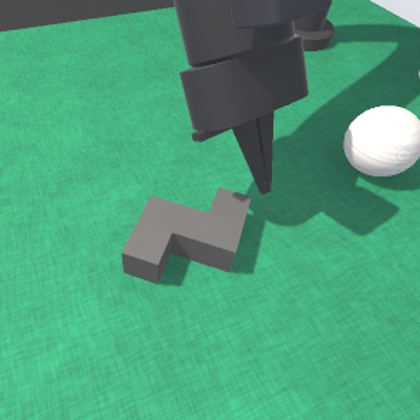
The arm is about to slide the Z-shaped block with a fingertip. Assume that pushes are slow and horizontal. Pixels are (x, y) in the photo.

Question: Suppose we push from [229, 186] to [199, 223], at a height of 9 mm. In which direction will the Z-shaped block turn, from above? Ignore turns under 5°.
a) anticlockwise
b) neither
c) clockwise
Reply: b
